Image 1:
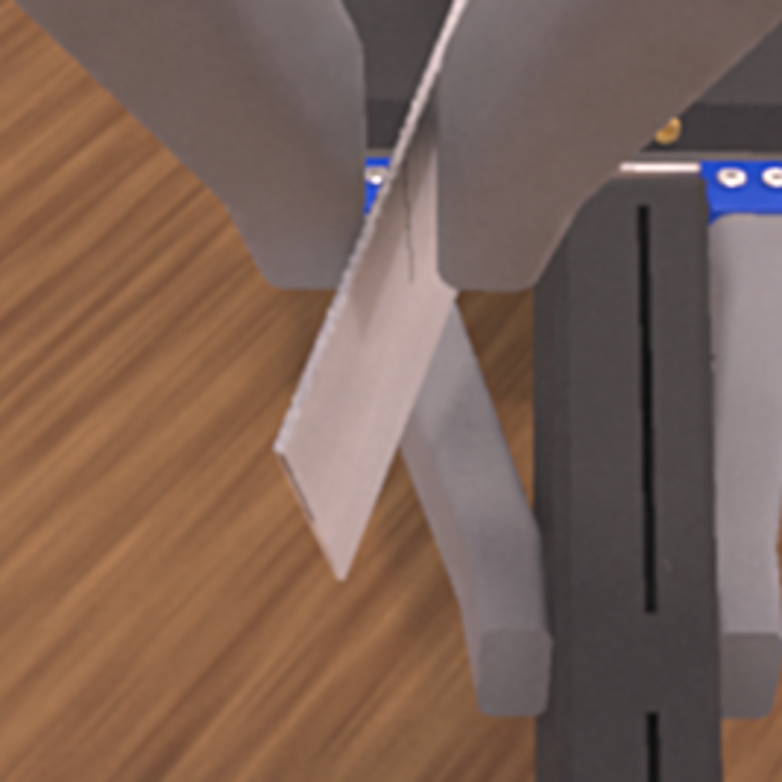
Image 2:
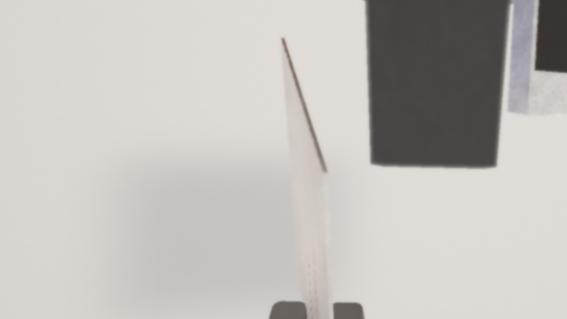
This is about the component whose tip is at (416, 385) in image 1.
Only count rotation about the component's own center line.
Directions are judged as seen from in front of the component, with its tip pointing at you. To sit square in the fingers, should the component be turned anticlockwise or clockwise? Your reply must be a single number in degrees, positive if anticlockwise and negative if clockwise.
-20

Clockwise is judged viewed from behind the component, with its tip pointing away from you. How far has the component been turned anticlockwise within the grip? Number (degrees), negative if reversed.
-20

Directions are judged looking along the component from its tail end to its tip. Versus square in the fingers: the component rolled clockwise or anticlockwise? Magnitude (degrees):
20° clockwise

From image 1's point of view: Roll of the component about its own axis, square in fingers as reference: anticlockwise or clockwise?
clockwise
